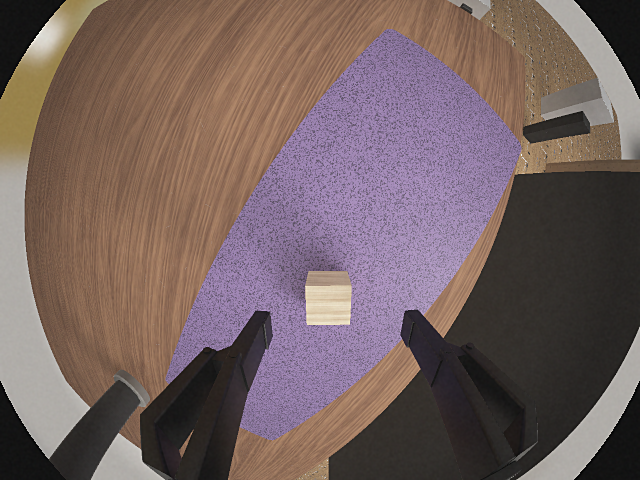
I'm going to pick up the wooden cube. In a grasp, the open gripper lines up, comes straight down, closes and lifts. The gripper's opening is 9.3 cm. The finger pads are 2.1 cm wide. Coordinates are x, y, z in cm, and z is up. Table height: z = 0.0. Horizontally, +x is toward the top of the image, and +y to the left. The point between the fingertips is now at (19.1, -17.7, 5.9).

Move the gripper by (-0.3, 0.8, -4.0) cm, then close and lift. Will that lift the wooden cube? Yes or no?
Yes
